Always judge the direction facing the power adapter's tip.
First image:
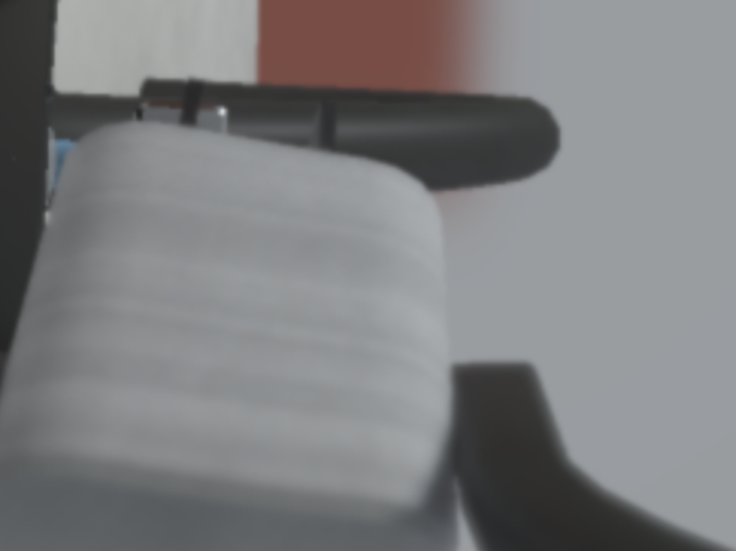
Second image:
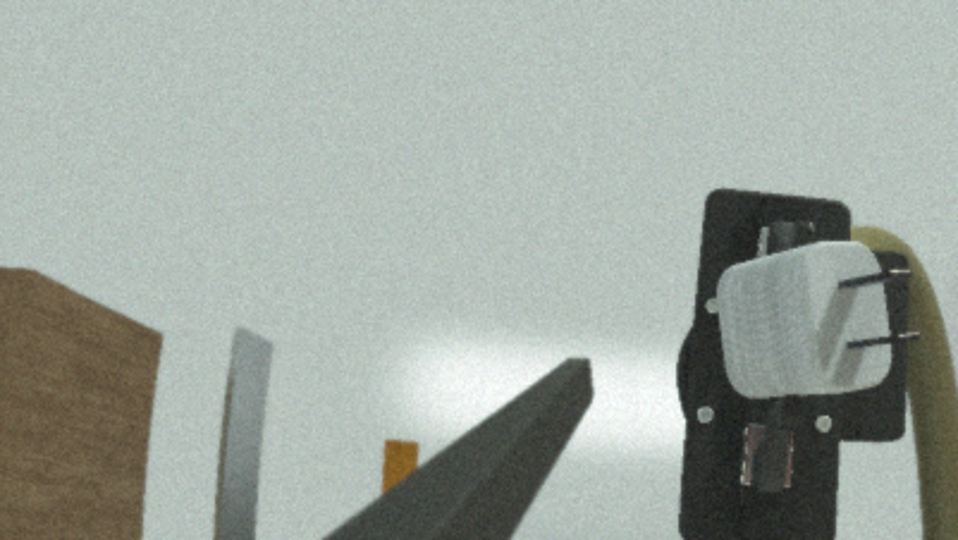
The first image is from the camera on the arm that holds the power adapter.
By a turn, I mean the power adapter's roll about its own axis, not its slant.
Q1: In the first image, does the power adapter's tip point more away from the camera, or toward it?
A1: Away

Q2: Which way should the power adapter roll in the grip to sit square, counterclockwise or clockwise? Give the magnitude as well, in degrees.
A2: Clockwise, 14 degrees
